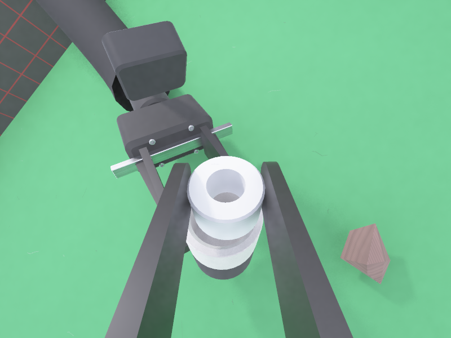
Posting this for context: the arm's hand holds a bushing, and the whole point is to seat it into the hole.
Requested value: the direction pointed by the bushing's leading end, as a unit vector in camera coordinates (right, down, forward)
[0.02, 0.59, 0.81]

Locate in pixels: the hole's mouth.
(221, 213)

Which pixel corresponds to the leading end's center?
(226, 206)

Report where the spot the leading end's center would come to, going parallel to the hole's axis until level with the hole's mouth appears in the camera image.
(226, 216)

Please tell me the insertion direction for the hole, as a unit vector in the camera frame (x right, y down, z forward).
[0.01, 0.59, 0.81]

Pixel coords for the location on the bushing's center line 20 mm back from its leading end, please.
(225, 185)

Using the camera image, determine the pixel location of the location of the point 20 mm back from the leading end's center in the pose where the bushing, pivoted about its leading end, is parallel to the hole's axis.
(226, 185)

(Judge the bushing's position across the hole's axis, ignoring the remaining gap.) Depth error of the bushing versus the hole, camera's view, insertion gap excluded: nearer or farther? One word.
nearer

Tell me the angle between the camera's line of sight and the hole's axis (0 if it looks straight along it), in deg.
25°

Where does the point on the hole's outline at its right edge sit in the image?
(252, 212)

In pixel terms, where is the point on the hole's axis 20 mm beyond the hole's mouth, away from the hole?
(220, 195)

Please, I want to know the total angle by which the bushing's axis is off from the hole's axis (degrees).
1°
